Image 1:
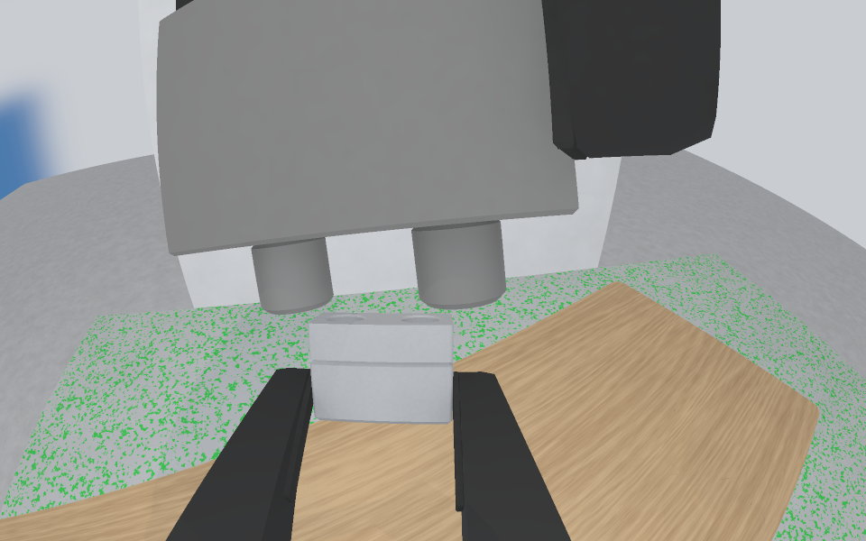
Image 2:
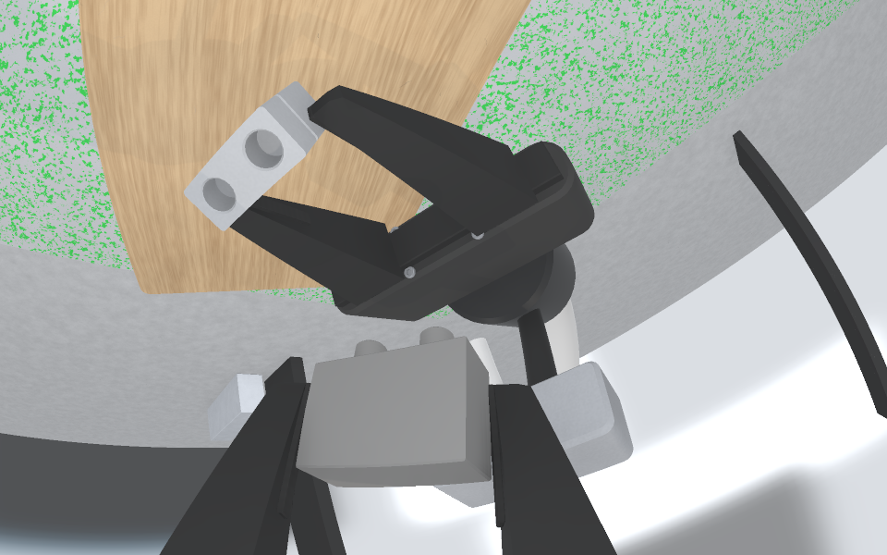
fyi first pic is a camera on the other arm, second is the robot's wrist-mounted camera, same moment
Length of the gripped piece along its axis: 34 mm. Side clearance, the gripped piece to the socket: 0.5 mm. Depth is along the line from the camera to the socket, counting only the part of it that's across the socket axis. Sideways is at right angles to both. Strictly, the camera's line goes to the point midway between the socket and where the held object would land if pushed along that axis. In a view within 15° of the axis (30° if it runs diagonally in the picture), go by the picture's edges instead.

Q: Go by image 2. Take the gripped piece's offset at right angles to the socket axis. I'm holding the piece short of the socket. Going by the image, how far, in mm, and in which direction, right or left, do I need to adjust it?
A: 50.6 mm, left

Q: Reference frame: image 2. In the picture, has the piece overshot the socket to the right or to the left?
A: It has overshot to the right.

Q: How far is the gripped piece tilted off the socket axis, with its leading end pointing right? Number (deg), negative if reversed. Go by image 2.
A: -2
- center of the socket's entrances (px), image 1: [382, 318]
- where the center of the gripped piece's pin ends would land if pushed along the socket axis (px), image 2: [406, 308]
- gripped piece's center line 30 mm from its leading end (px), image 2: [391, 460]
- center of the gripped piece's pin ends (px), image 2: [403, 341]
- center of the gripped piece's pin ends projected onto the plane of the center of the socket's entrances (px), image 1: [377, 413]
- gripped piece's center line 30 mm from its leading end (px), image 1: [343, 11]
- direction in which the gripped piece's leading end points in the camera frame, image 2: [0.03, -0.73, 0.68]

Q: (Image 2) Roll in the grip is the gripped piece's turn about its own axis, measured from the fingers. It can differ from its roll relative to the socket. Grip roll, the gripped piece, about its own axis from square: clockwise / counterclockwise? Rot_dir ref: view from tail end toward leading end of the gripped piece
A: counterclockwise

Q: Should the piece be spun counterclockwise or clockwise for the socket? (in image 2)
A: Counterclockwise

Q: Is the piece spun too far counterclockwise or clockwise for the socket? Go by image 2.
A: Clockwise
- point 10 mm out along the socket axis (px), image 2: [219, 195]

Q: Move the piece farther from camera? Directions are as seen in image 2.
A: No

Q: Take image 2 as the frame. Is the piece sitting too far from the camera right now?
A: Yes
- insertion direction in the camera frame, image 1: [0.00, 1.00, 0.06]

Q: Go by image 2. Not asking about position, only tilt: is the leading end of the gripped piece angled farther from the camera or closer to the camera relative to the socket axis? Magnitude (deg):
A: closer, 8°
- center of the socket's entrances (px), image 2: [238, 174]
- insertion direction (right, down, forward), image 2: [0.00, -0.63, 0.78]
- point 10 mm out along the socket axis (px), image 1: [382, 276]
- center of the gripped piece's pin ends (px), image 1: [373, 303]
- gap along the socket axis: 11.8 mm
